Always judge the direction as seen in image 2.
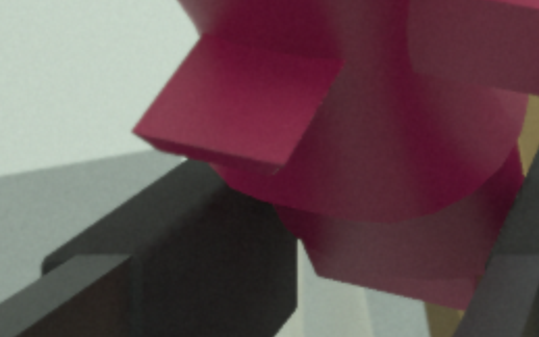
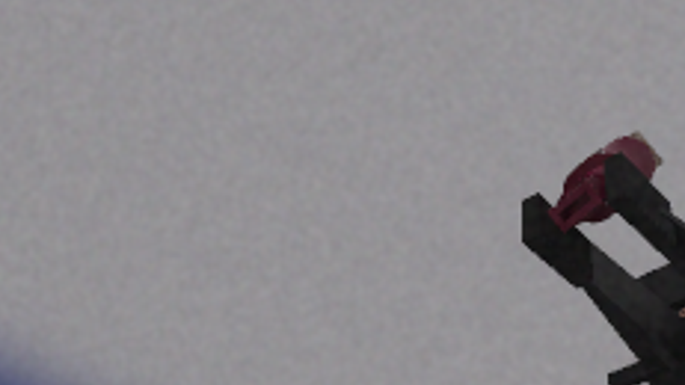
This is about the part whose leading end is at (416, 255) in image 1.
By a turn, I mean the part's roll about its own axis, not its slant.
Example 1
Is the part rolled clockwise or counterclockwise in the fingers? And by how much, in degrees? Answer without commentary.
13 degrees counterclockwise
